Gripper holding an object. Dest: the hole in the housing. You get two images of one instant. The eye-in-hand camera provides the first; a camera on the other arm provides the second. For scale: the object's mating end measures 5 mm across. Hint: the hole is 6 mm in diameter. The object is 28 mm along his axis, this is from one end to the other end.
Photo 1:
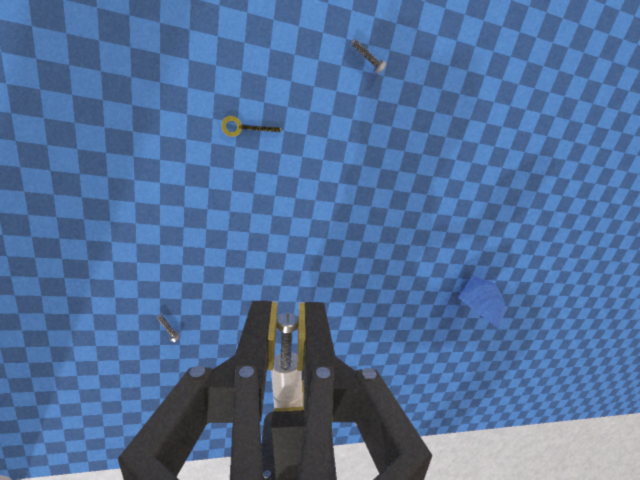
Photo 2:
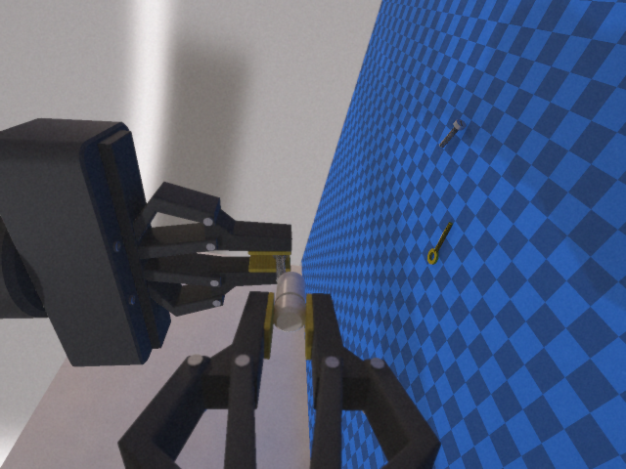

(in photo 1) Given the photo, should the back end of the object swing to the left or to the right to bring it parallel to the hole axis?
left
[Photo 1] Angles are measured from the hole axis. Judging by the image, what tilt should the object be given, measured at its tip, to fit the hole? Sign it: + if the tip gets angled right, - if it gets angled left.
5°
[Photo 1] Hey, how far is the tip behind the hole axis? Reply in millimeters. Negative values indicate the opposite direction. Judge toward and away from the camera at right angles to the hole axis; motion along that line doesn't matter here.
-5.4
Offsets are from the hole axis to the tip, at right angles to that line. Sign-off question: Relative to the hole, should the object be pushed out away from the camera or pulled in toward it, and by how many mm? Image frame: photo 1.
Out away from the camera, 5.4 mm
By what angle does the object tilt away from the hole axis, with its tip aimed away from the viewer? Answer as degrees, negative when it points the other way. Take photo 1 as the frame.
4
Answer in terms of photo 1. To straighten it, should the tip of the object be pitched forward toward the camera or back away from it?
The tip should be pitched forward toward the camera.
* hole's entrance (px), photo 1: [285, 361]
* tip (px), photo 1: [285, 366]
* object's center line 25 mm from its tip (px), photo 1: [287, 323]
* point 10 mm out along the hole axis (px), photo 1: [284, 344]
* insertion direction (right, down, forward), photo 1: [0.01, 0.93, 0.37]
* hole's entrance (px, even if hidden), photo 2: [291, 283]
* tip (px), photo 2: [281, 280]
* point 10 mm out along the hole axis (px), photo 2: [291, 272]
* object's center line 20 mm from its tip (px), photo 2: [280, 258]
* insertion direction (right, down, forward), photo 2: [0.03, 0.44, -0.90]
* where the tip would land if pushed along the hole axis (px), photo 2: [280, 282]
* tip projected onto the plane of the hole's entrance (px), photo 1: [285, 369]
